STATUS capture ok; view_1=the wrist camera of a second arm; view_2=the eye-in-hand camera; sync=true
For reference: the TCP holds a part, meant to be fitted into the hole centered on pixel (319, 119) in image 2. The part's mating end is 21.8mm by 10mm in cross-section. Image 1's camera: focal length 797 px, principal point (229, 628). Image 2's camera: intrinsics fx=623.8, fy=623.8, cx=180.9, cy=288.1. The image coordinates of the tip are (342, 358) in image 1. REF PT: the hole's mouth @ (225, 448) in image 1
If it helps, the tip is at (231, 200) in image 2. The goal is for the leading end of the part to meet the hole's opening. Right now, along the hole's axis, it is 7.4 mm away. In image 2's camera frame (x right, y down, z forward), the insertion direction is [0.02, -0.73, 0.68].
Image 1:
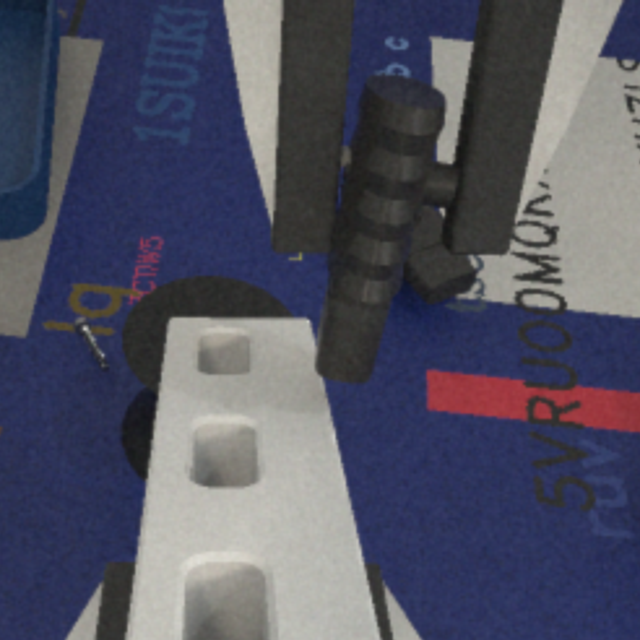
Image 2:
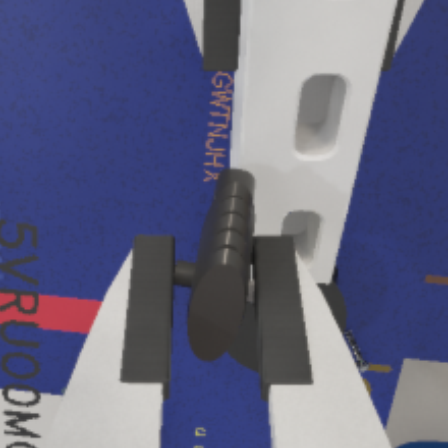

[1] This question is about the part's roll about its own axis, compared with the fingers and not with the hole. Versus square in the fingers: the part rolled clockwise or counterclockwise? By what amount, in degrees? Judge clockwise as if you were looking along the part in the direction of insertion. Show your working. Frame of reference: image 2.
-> Across its tip, its midline runs from (213, 197) to (249, 203)
Square in the fingers, that would run from (213, 199) to (249, 202)
So it's rolled about 7° clockwise
=> clockwise, 7°
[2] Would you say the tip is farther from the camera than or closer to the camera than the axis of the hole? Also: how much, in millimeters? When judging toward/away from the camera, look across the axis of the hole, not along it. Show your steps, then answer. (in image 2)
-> Image 2: tip at (231, 200), hole at (319, 119)
Image 1: tip at (342, 358), hole at (225, 448)
Let g be the gap along the axis, d the offset away from image 2's camera, and s the offset to the right in image 2
s ≈ -24.7 mm
In image 2 it looks 13.7 mm out along the axis: 0.55 g + 0.83 d + 0.11 s = 13.7
In image 1 it looks 16.1 mm out along the axis: 0.88 g + 0.47 d - 0.1 s = 16.1
Solving: g = 7.6 mm, d = 14.7 mm
=> farther, 14.7 mm
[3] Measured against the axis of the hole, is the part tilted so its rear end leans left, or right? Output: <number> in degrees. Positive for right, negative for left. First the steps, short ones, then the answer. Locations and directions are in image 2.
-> Tip at (231, 200)
30 mm back along its center line: (220, 282)
If it were straight, that would be at (236, 283)
The difference has a component of 15.6 px left
At about 4.32 px/mm, that's 15.6 / 4.32 = 3.6 mm
Its rear end leans asin(3.6 / 30) = 7° that way, so its tip points right
=> -7
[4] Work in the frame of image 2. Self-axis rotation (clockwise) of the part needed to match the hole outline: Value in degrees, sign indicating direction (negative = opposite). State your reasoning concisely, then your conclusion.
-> Across its tip, its midline runs from (213, 197) to (249, 203)
Matched to the hole, that would run from (213, 199) to (249, 202)
So it's rolled about 7° clockwise
=> -7
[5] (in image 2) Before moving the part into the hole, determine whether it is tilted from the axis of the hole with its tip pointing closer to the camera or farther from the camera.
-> farther
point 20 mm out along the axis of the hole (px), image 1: (225, 329)
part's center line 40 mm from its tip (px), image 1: (404, 95)
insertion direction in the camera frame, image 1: [-0.01, 0.75, 0.66]
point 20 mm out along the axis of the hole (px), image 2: (331, 167)
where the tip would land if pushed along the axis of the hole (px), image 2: (230, 183)
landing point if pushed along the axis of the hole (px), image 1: (338, 397)
